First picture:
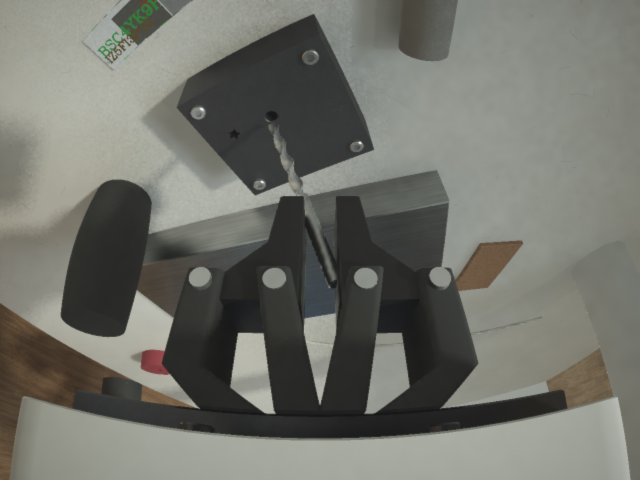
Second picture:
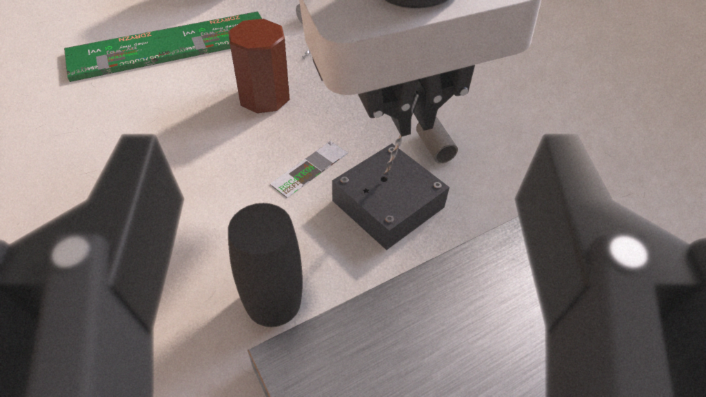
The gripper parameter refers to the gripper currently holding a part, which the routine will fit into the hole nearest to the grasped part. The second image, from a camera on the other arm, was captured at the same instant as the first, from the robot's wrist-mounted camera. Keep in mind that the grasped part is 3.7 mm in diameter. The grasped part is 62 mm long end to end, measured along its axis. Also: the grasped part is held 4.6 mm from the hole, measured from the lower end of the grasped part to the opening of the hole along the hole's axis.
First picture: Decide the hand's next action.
Swing the part's back end 13° to the left, pivoting on its leading end. Shift the part 0.7 mm to the left. Then guide it straight in.
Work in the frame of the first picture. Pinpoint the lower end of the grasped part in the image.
(273, 125)
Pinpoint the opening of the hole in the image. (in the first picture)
(271, 116)
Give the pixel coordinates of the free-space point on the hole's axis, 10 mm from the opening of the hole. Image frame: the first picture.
(271, 134)
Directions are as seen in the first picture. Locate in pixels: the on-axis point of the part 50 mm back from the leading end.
(319, 242)
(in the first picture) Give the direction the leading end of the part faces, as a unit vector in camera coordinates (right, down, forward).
[-0.31, -0.77, 0.56]
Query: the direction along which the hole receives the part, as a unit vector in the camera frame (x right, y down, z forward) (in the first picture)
[-0.09, -0.81, 0.58]
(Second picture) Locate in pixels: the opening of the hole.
(383, 179)
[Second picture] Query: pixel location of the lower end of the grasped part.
(385, 174)
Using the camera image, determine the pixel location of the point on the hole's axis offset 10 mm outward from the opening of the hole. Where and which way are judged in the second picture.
(385, 168)
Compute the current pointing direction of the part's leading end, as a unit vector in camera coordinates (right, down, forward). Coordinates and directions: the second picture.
[-0.23, 0.68, 0.69]
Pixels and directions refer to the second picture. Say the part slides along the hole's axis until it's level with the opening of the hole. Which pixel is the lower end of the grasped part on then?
(385, 179)
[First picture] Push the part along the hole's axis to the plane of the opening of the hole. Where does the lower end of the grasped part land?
(273, 117)
